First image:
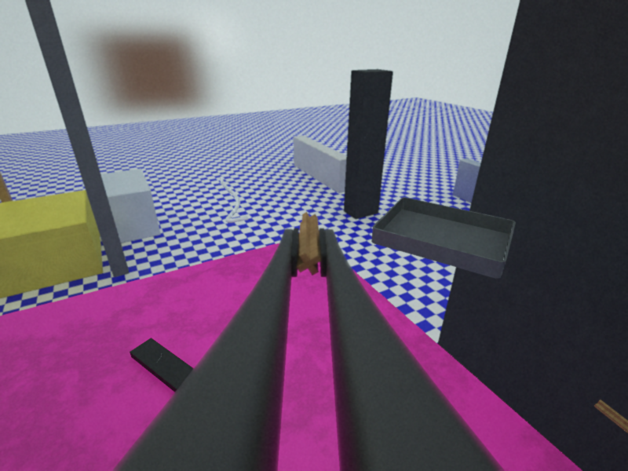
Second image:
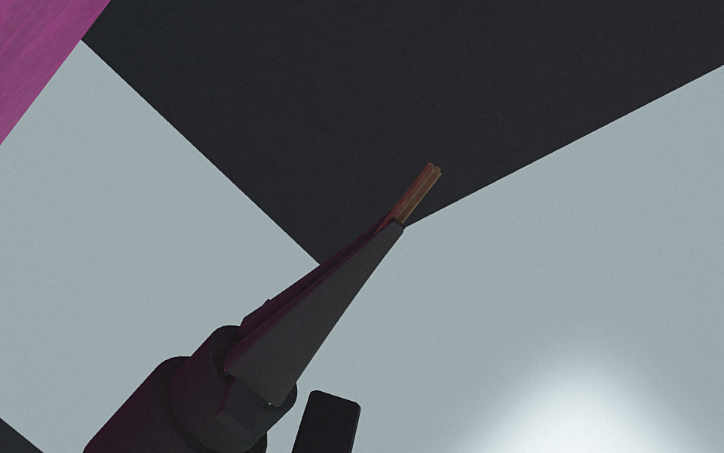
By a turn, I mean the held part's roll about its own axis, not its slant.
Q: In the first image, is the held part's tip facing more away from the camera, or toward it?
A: away
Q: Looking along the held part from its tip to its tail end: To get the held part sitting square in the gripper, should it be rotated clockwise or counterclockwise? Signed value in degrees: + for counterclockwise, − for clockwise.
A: 31
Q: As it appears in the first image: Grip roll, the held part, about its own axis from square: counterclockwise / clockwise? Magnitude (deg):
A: counterclockwise, 31 degrees
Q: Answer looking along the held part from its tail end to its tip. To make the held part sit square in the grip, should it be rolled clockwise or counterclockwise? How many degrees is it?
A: clockwise, 31 degrees
